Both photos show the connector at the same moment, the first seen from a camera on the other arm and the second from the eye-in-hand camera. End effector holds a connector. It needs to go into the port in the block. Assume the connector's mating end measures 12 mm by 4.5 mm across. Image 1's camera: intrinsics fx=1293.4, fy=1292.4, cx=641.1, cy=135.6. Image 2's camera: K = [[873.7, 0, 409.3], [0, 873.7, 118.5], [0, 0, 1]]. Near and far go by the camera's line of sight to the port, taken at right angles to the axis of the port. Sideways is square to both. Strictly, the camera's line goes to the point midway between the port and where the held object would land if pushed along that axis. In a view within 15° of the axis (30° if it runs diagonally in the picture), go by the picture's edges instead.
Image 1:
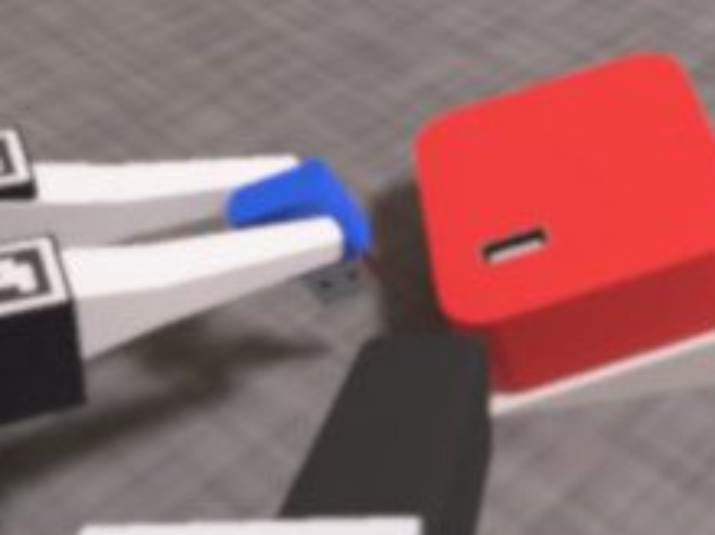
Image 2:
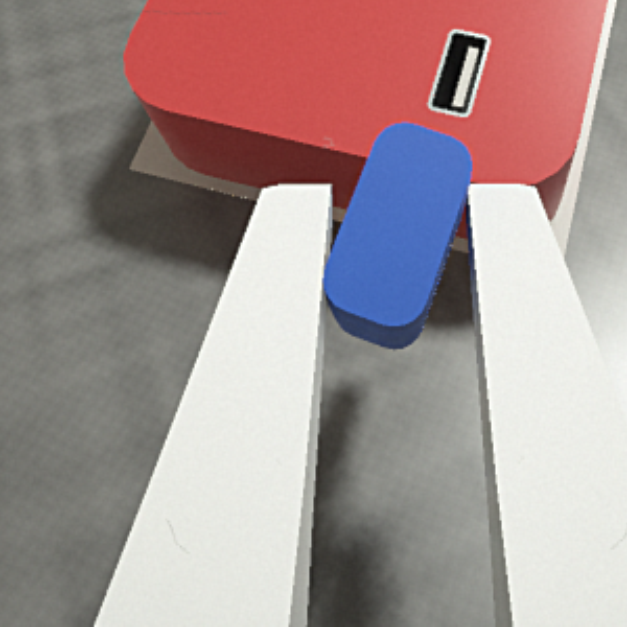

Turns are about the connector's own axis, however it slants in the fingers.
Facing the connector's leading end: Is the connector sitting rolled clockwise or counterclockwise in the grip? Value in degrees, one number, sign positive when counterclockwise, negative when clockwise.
20

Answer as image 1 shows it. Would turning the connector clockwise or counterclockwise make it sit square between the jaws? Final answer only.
Counterclockwise

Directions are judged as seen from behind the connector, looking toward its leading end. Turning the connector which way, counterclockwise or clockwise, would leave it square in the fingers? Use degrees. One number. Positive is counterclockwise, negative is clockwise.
20

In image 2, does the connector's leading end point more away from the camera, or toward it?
Away
